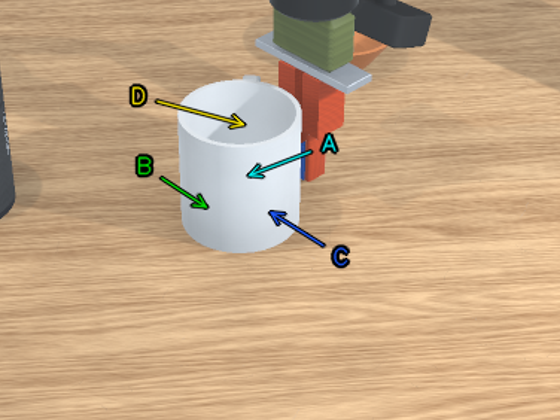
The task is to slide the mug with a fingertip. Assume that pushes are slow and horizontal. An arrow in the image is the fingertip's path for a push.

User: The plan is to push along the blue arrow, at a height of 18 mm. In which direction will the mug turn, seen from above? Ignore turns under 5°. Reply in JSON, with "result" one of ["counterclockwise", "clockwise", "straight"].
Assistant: {"result": "straight"}

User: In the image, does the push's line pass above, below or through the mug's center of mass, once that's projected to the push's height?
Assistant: Through it

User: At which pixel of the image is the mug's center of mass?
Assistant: (241, 168)

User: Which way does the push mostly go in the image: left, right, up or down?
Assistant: left

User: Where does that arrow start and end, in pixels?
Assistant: From (323, 245) to (271, 212)
